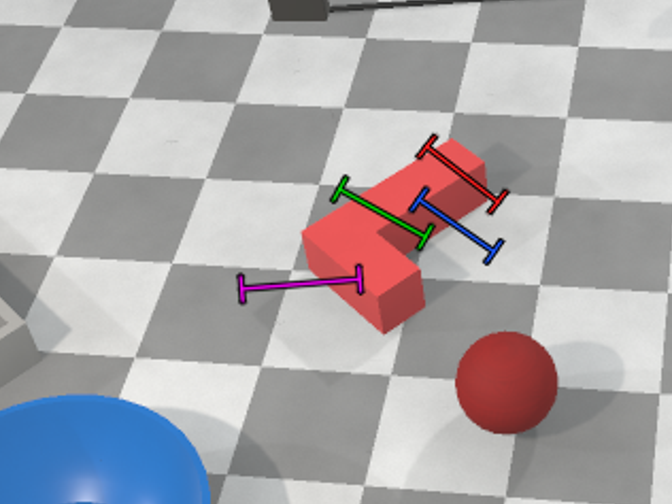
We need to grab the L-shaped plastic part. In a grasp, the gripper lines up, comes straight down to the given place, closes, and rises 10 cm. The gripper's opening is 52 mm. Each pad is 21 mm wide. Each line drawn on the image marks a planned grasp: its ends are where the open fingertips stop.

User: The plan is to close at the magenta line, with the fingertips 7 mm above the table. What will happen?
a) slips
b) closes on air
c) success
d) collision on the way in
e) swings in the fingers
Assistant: d
